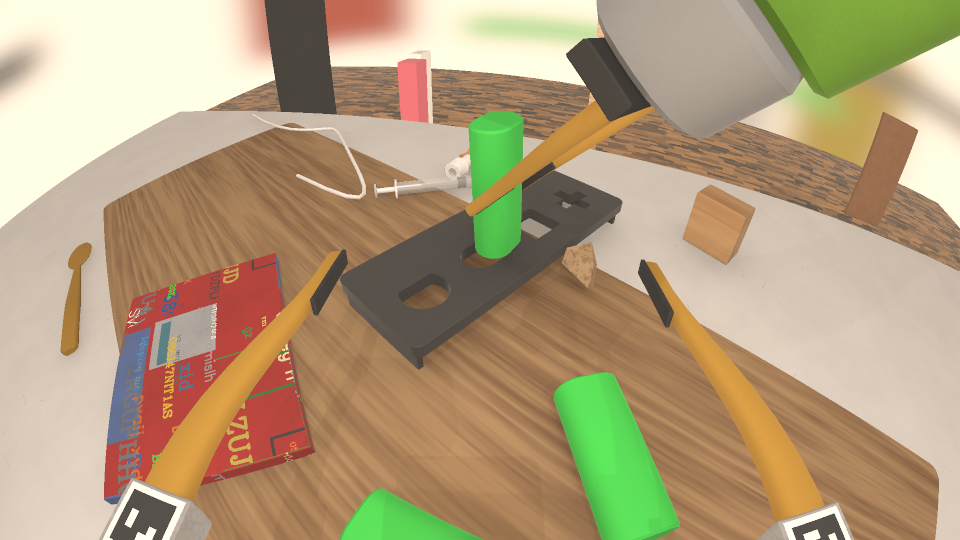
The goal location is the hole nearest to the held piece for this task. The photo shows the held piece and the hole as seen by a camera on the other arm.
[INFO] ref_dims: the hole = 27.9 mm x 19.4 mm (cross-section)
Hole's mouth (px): [484, 252]
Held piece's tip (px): [498, 243]
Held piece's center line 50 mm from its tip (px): [497, 157]
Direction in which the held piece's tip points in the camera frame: [0.04, 0.74, 0.67]
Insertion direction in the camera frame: [-0.01, 0.77, 0.64]
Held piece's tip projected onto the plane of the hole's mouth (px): [497, 249]
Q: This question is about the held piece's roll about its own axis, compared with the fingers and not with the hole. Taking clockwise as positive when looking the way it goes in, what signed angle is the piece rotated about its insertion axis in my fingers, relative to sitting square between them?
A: -10°
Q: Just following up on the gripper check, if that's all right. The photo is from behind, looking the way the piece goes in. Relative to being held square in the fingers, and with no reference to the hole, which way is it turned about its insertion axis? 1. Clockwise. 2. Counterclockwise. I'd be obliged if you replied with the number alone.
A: 2
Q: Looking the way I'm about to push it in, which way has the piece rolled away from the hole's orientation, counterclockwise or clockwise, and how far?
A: Counterclockwise, 10°.
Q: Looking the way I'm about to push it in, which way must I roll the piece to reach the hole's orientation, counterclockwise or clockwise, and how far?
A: Clockwise, 10°.
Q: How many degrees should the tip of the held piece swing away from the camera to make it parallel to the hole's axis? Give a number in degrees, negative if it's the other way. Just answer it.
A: -3
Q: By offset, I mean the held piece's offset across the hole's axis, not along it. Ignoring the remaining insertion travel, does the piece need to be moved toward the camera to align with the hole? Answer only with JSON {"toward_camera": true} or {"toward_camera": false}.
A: {"toward_camera": true}
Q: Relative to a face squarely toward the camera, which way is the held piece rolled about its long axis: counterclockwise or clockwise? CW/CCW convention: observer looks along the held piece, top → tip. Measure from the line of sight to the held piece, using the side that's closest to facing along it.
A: Clockwise
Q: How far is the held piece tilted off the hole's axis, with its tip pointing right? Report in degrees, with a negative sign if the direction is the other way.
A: 3
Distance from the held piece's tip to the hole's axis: 7.7 mm
